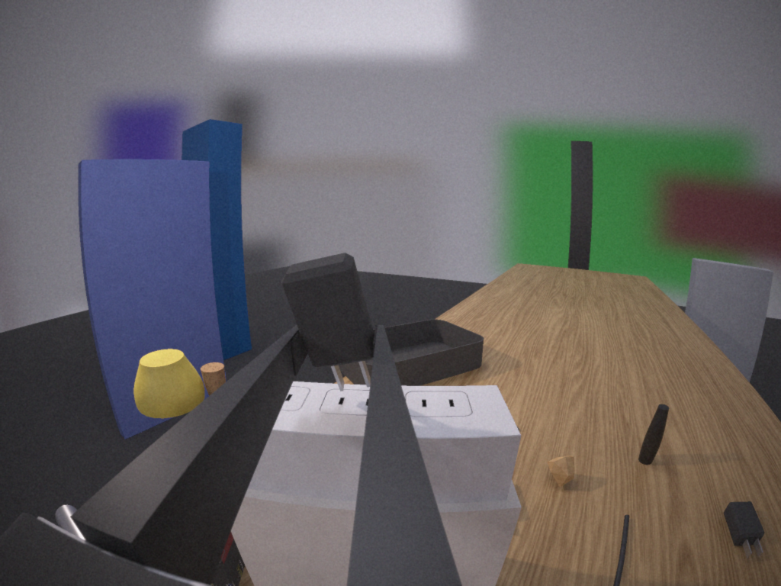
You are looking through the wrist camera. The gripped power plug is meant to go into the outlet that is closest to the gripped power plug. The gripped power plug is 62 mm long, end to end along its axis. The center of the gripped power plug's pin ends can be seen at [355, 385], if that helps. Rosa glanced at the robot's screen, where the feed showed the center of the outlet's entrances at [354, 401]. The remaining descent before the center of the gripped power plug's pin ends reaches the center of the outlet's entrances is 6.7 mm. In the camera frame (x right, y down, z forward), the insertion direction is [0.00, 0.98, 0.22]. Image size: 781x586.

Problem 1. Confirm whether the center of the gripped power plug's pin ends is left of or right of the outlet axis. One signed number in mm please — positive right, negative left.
0.7

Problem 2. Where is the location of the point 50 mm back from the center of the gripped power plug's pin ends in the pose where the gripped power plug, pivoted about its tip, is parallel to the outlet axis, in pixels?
[352, 279]

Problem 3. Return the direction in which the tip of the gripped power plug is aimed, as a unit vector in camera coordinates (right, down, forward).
[0.20, 0.88, 0.44]

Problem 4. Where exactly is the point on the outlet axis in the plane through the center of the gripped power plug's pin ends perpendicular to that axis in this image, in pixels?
[354, 389]

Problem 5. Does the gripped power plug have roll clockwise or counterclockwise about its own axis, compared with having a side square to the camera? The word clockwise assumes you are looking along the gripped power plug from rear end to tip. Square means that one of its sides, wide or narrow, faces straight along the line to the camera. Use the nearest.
clockwise

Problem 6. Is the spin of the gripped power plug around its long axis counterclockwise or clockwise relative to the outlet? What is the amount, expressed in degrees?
counterclockwise, 3°

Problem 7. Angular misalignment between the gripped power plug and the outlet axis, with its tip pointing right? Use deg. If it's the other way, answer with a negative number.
13

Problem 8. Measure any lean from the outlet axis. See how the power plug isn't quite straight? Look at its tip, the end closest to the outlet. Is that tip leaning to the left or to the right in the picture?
Right

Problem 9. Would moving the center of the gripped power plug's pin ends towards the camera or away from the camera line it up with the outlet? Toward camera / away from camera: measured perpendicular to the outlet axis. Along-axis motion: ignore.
towards

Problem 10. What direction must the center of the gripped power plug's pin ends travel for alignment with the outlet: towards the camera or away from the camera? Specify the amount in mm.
towards, 3.7 mm

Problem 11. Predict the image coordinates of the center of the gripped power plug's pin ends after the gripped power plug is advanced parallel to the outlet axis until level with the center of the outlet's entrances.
[356, 397]

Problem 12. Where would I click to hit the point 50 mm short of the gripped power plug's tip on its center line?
[324, 291]

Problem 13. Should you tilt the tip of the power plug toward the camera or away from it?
toward
